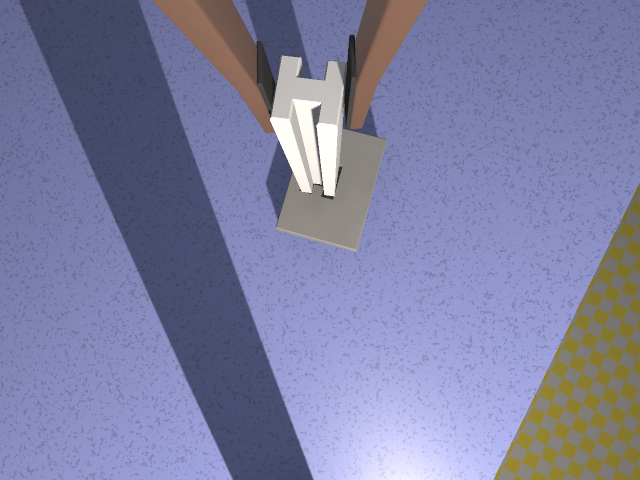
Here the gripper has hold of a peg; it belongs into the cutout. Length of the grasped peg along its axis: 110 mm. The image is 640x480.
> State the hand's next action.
Roll the peg 7° clockwise, as seen from its top. Then slide it straight in.

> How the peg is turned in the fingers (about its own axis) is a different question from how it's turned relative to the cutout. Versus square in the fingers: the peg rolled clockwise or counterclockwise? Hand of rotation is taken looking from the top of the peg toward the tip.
clockwise
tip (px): (320, 178)
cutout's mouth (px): (320, 178)
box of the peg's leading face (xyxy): [302, 161, 338, 195]
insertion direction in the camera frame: [0.05, 0.07, 1.00]
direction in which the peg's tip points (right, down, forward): [0.05, 0.07, 1.00]

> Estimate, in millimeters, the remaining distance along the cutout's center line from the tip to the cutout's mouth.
Unclear at this size: roughly 0 to 15 mm. A closer look would settle it.
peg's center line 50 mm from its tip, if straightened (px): (317, 153)
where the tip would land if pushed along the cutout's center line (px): (320, 178)
